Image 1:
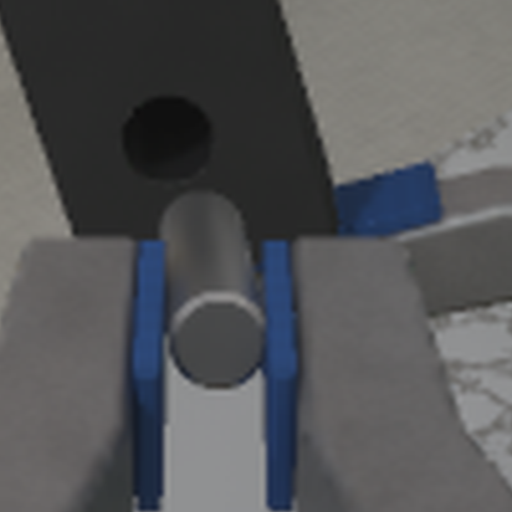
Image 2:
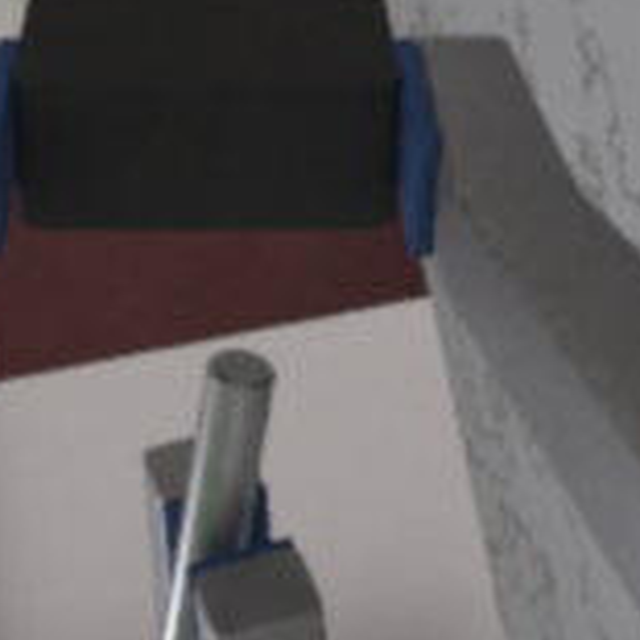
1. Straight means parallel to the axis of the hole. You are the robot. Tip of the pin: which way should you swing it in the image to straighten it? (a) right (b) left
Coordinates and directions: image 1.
a
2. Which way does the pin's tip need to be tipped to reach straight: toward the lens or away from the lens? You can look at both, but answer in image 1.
Toward the lens, by 9°.
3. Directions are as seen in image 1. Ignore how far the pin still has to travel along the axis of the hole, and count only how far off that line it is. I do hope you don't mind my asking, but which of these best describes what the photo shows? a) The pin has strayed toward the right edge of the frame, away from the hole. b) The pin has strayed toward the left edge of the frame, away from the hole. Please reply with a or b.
a
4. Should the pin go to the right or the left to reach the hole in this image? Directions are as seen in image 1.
The left
